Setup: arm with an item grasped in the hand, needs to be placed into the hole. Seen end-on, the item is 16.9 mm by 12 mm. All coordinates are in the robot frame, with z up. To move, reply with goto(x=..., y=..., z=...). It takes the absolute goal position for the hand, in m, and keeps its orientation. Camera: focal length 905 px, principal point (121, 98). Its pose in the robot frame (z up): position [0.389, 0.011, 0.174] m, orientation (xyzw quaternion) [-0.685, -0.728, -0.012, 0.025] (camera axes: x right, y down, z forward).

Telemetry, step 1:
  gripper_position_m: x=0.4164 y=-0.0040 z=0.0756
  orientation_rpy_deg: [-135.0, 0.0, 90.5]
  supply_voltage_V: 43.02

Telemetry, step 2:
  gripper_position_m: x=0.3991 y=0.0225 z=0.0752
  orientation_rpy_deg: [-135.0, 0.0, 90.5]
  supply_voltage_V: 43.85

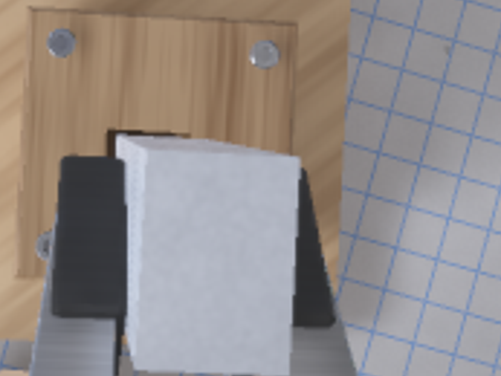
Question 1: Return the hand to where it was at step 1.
goto(x=0.4164, y=-0.0040, z=0.0756)

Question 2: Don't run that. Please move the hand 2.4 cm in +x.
goto(x=0.4231, y=0.0225, z=0.0752)
